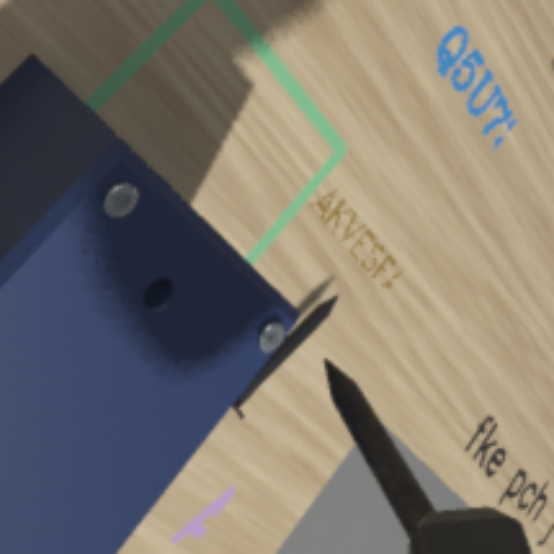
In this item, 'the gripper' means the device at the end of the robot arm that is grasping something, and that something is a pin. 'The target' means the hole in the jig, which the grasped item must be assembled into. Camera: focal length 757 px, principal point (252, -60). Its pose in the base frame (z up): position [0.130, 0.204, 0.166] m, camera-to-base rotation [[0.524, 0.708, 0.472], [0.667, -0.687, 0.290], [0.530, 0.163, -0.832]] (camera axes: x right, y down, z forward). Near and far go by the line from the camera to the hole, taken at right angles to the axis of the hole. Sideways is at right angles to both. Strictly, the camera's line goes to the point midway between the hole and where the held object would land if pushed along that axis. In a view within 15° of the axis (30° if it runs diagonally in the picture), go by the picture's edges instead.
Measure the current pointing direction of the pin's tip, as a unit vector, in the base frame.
[0.11, 0.19, -0.98]

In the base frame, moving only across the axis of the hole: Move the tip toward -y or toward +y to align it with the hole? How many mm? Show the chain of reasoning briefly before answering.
Move to the right ≈ -10.2 mm, along [0.09, 1.00, 0.00]
Move further from the camera ≈ -3.1 mm, along [1.00, -0.09, 0.00]
y: -10.2 × 1.0 + -3.1 × -0.09 = -9.9 mm
Answer: 9.9 mm -y

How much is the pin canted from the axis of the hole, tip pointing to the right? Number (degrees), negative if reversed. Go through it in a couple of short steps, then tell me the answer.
Tip at (325, 360)
20 mm back along its center line: (413, 509)
If it were straight, that would be at (449, 487)
The difference has a component of 42.9 px to the left
At about 11.01 px/mm, that's 42.9 / 11.01 = 3.9 mm
Its back end leans asin(3.9 / 20) = 11° that way, so its tip points to the right
Answer: 11

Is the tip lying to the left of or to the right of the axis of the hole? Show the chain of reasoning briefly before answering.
Tip at (325, 360), hole at (159, 295)
Gap along the axis ≈ 25.2 mm
Pushed straight in, it lands at (221, 254)
Its miss has a component of 74.8 px to the right
Scale that way ≈ 7.34 px/mm
Offset = 74.8 / 7.34 = 10.2 mm
Answer: Right

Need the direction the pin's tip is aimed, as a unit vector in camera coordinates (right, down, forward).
[-0.33, -0.21, 0.92]
